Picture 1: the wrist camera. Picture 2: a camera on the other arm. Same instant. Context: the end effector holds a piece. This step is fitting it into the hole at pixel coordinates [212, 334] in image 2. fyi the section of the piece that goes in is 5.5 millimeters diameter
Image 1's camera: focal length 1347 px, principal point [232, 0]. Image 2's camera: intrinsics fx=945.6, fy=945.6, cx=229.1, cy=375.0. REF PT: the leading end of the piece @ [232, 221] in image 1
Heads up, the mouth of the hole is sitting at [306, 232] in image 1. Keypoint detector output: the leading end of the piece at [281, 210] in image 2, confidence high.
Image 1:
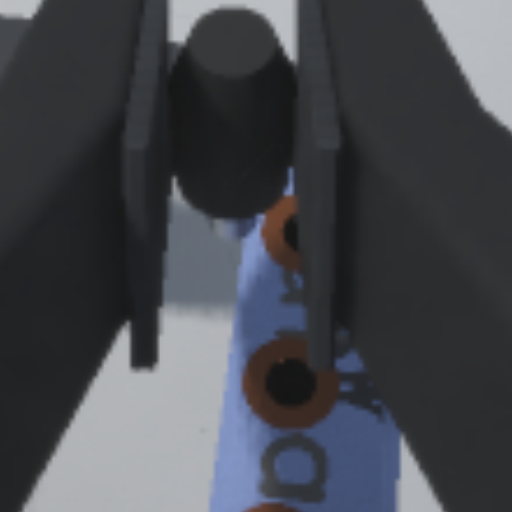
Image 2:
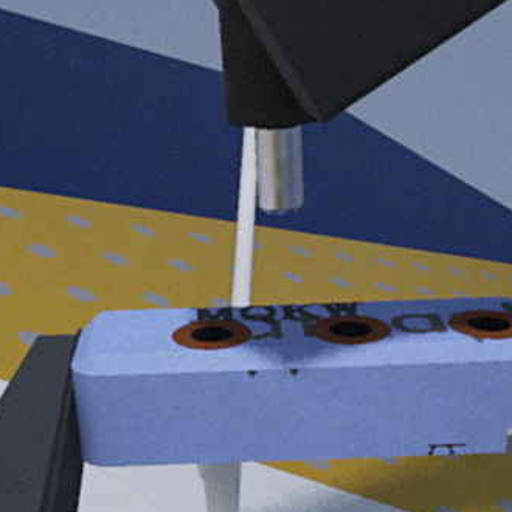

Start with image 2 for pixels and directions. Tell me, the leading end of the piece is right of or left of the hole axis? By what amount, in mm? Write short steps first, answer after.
Tip at [281, 210], hole at [212, 334]
Gap along the axis ≈ 19.1 mm
Pushed straight in, it lands at [282, 354]
Its miss has a component of 70.1 px right
Scale that way ≈ 7.46 px/mm
Offset = 70.1 / 7.46 = 9.4 mm
=> 9.4 mm right

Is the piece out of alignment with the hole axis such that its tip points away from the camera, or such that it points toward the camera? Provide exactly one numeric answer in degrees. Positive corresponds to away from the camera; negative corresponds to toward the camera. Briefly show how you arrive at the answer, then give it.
If it were straight, the piece would be seen about 76° from end-on
It's seen about 75° from end-on
Its rear end leans 76 - 75 = 1° toward the camera, so its tip points away from the camera
=> 1

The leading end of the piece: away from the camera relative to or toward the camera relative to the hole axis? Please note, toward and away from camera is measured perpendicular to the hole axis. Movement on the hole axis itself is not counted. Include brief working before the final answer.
Image 2: tip at [281, 210], hole at [212, 334]
Image 1: tip at [232, 221], hole at [306, 232]
Let g be the gap along the axis, d the offset away from image 2's camera, and s the offset to the right in image 2
s ≈ 9.4 mm
In image 2 it looks 14.8 mm out along the axis: 0.93 g + 0.37 d - 0.01 s = 14.8
In image 1 it looks -8.0 mm across the axis (right is positive): 1.0 d - 0.04 s = -8.0
Solving: g = 19.0 mm, d = -7.6 mm
=> toward
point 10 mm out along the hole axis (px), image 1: [309, 193]
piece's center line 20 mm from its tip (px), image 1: [232, 120]
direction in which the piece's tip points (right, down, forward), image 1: [0.00, 0.62, 0.79]
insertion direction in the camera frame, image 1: [0.00, 0.59, 0.81]
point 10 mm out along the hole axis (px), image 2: [209, 265]
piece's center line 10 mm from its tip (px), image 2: [277, 127]
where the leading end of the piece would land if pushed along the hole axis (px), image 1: [233, 294]
